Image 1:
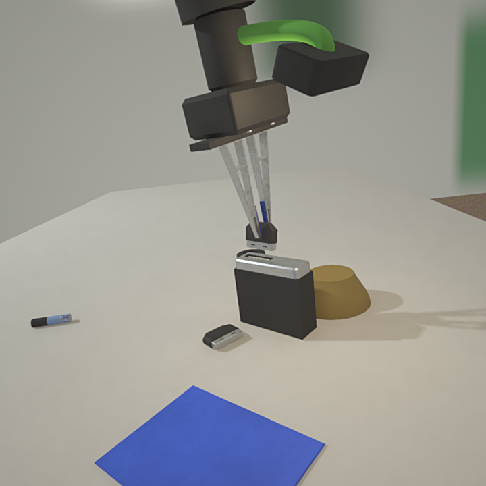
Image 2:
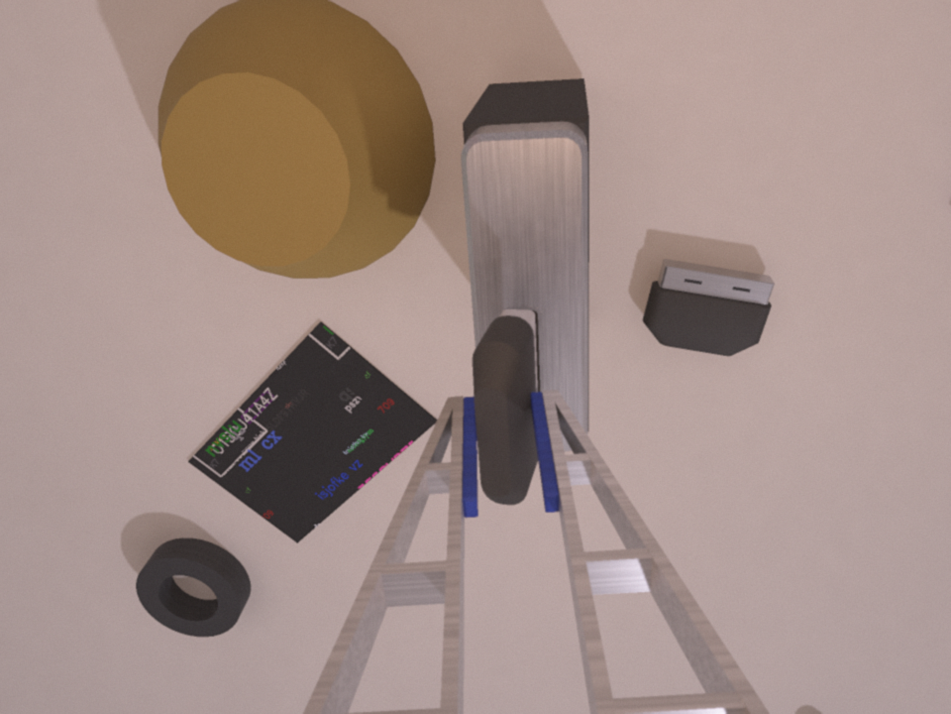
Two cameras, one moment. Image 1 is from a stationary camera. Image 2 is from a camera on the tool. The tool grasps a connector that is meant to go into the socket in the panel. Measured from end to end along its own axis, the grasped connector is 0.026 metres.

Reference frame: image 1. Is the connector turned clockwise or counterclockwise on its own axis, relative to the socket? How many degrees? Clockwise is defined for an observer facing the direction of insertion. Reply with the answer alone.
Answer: 0°
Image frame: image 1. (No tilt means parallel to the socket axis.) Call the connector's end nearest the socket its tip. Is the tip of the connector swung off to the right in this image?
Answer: No.
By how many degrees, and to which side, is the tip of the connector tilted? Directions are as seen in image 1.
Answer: 7° to the left
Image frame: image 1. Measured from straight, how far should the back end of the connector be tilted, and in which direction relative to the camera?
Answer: 5°, toward the camera
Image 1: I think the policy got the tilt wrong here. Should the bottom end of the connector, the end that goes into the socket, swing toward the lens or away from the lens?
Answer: away
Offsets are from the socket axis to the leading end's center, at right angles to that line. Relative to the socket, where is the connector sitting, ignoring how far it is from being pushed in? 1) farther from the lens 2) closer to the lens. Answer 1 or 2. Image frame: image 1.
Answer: 2
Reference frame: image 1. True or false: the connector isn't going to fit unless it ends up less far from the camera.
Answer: False
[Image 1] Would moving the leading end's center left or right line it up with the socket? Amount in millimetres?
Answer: Left, 3 mm
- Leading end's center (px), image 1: (261, 248)
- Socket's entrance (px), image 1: (258, 257)
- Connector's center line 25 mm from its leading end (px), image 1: (261, 223)
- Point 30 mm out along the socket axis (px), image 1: (255, 228)
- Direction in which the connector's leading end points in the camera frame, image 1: [0.00, 0.98, 0.19]
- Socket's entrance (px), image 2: (524, 376)
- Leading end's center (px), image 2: (521, 379)
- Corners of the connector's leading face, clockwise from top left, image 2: (502, 308), (534, 309), (539, 445), (509, 443)
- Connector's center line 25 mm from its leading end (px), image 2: (494, 441)
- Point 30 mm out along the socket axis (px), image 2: (515, 450)
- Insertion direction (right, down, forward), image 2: [0.11, -0.46, 0.88]
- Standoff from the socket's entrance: 10 mm
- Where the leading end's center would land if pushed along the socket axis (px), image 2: (524, 358)
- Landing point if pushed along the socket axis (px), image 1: (262, 257)
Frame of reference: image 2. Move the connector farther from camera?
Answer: Yes
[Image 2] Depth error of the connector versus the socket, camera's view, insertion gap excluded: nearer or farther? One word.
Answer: nearer
